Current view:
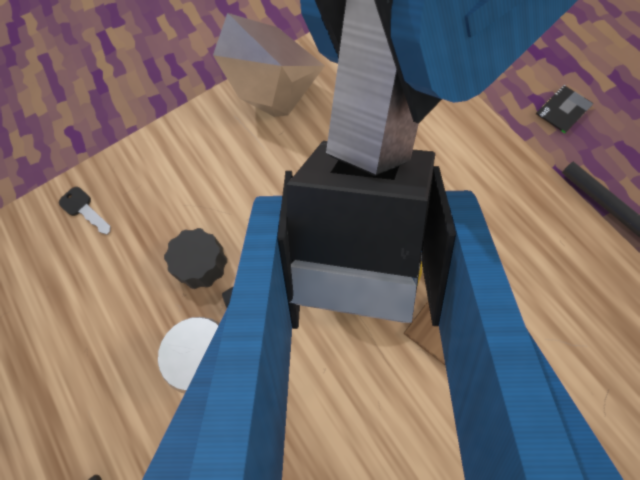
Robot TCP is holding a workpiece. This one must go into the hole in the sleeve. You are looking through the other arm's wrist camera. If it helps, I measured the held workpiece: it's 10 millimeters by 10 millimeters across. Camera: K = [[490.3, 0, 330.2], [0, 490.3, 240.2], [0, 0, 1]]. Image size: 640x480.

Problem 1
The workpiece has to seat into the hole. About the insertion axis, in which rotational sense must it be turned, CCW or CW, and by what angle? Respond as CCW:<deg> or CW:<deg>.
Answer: CCW:26
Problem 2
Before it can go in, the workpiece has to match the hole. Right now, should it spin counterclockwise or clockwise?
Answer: counterclockwise
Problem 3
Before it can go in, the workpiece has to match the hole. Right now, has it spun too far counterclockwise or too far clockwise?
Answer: clockwise
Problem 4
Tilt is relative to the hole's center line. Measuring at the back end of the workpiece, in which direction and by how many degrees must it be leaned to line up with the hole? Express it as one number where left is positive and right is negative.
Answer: +6°
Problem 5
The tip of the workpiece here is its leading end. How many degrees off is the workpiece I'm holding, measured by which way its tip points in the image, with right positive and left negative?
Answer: -6°
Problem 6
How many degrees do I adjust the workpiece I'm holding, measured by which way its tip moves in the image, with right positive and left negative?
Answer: 6°
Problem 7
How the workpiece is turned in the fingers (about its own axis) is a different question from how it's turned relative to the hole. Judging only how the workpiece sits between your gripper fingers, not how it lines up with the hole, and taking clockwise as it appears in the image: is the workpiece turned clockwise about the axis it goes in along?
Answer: No
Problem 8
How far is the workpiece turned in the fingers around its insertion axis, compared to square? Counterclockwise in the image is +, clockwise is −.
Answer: 10°
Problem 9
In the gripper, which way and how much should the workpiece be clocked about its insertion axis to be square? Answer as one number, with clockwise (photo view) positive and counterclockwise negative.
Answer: 10°
